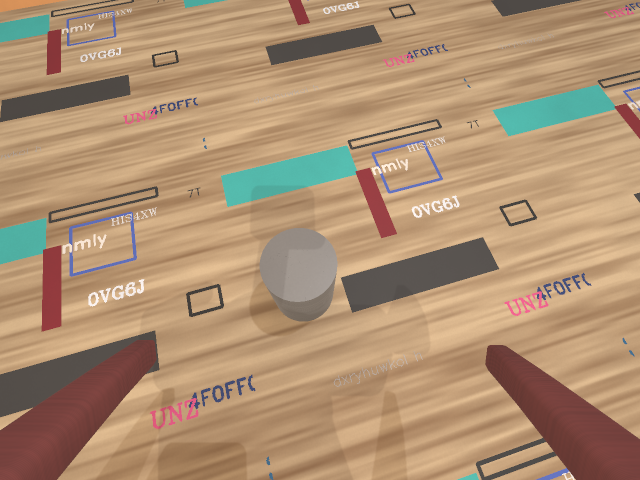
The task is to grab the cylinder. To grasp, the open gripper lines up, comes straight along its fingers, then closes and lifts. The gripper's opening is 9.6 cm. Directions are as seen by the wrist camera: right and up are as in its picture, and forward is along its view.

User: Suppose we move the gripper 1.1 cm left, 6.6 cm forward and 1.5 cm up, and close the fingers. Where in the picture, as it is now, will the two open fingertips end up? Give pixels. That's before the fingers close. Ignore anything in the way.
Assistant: [200, 275] and [397, 278]

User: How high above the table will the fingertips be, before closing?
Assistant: 2.3 cm

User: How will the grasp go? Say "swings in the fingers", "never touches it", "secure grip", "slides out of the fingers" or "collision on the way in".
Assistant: secure grip

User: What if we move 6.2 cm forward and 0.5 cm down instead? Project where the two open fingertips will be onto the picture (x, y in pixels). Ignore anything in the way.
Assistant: [218, 318] and [422, 321]

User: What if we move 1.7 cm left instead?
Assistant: [95, 350] and [425, 355]

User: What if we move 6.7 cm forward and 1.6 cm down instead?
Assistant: [222, 338] and [418, 341]

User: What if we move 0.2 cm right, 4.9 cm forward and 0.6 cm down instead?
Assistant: [213, 328] and [435, 332]

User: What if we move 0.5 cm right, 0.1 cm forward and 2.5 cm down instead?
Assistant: [172, 434] and [501, 439]

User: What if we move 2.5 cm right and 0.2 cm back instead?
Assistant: [240, 353] and [579, 358]

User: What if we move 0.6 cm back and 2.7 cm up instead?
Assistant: [145, 259] and [496, 263]
